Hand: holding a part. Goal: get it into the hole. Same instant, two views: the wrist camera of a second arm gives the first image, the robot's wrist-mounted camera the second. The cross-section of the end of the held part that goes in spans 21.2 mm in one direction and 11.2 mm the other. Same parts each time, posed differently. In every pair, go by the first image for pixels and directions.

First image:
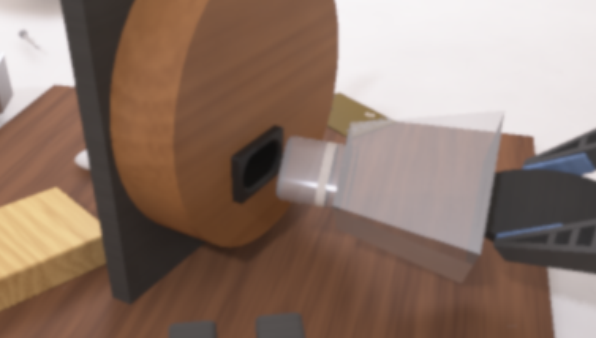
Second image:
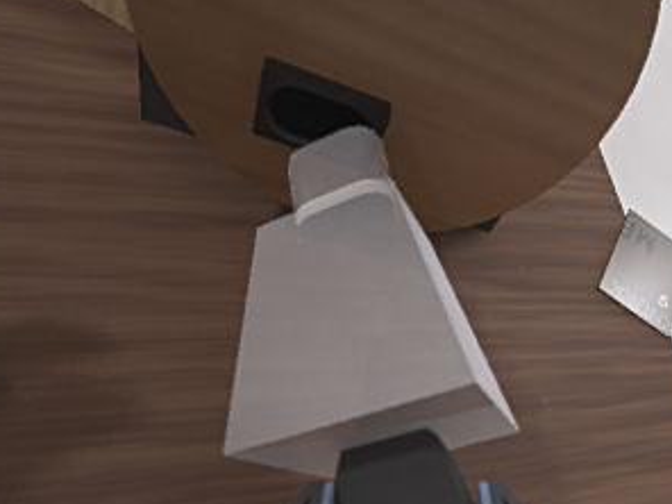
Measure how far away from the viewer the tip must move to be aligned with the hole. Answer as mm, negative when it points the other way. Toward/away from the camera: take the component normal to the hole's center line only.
-4
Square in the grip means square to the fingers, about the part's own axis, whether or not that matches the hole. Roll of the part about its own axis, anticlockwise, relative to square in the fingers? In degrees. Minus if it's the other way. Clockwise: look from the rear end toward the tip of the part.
19

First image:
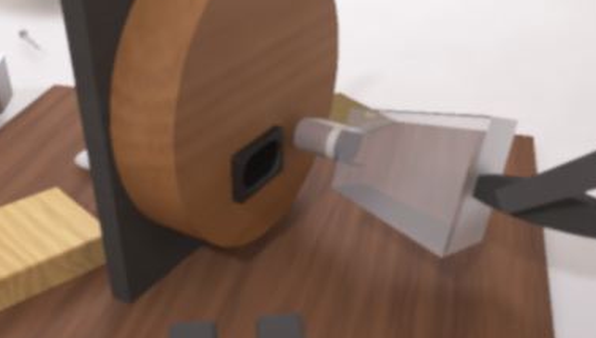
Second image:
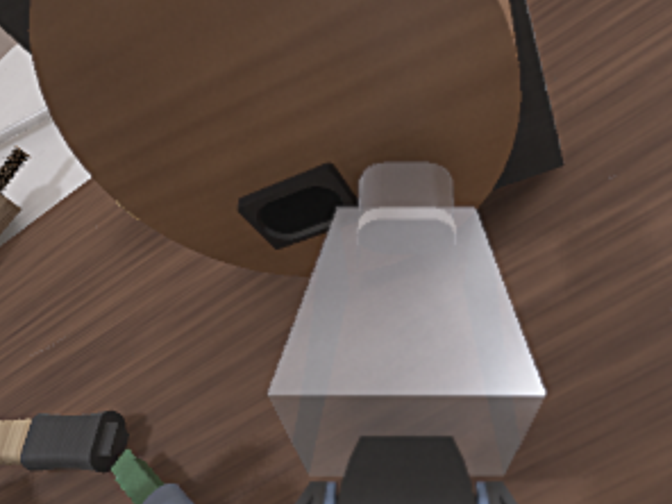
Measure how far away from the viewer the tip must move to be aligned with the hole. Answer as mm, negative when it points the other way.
-24
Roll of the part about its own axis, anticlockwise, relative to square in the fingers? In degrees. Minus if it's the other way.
0

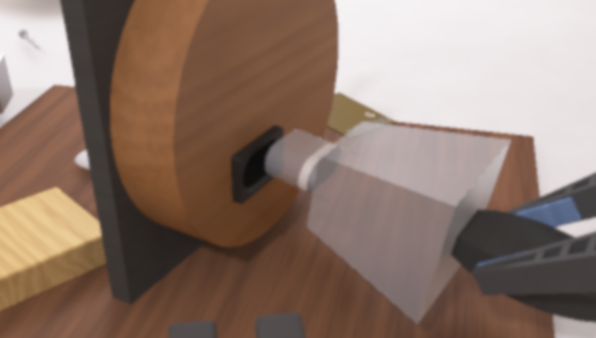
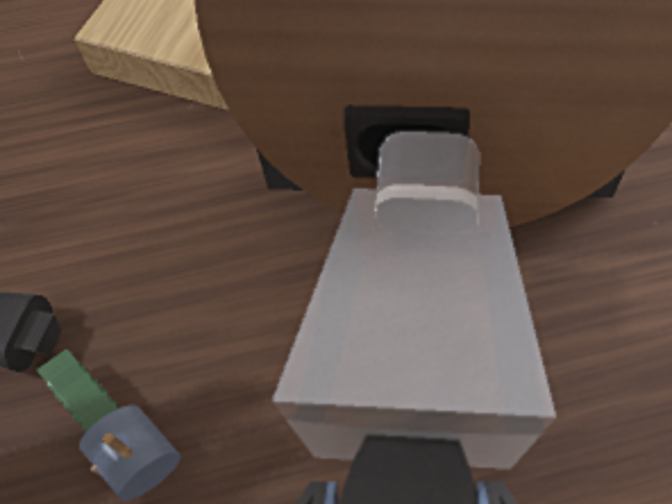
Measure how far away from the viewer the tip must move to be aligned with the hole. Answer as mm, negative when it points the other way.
-2
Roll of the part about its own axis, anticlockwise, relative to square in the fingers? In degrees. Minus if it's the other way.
0
